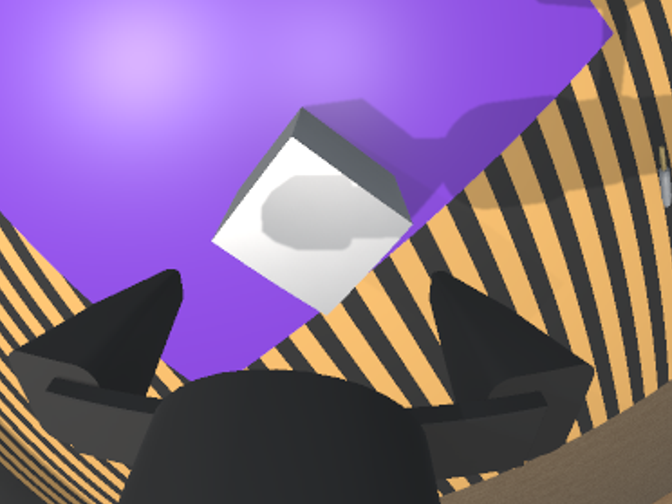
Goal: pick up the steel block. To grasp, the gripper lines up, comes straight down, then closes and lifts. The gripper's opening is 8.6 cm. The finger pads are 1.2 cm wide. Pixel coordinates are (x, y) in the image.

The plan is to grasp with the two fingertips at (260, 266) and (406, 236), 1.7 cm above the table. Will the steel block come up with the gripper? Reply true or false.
false
